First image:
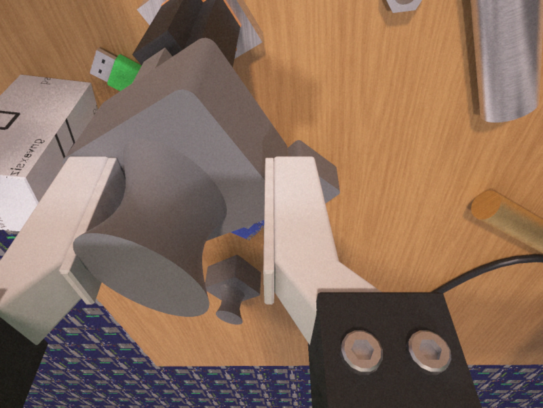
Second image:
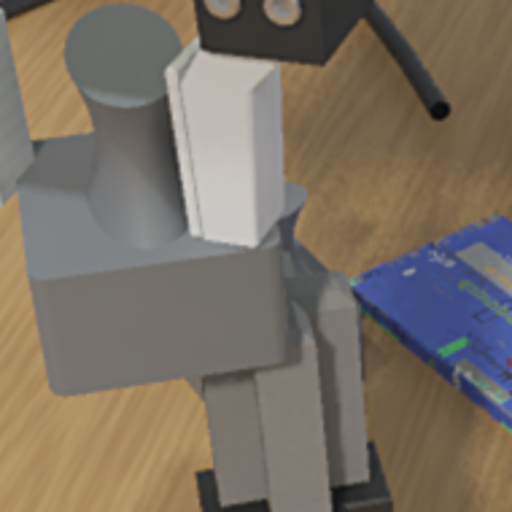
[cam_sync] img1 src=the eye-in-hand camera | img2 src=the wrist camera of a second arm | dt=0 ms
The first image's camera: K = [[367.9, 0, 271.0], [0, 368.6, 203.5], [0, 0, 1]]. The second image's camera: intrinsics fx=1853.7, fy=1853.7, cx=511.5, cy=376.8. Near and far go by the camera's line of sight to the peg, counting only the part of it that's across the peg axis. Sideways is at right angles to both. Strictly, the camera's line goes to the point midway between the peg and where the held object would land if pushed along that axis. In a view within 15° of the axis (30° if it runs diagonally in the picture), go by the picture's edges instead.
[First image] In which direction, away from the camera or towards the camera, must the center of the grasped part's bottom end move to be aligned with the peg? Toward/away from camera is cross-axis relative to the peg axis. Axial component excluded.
away
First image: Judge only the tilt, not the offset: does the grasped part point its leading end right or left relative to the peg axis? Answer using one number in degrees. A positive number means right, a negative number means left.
2
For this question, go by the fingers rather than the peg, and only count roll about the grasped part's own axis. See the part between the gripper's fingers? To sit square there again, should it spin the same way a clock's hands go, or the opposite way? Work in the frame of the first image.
It should spin the same way as a clock's hands, by 31°.
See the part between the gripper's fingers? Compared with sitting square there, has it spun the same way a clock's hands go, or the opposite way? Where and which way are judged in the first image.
It has spun the opposite way to a clock's hands, by 31°.
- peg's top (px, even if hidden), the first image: (153, 156)
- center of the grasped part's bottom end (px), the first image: (197, 129)
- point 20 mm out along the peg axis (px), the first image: (132, 210)
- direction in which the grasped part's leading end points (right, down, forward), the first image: [0.06, -0.72, 0.69]
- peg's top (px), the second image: (270, 290)
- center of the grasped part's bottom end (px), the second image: (159, 308)
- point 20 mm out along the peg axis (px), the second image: (258, 181)
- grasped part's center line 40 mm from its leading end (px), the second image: (127, 81)
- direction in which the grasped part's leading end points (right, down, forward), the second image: [-0.02, 0.76, 0.65]
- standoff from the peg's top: 1 mm
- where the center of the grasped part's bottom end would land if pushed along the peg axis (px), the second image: (159, 313)
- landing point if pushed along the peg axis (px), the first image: (198, 126)
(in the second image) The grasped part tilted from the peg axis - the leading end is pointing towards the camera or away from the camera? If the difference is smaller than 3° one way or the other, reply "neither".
neither
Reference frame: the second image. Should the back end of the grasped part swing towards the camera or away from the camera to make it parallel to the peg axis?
away
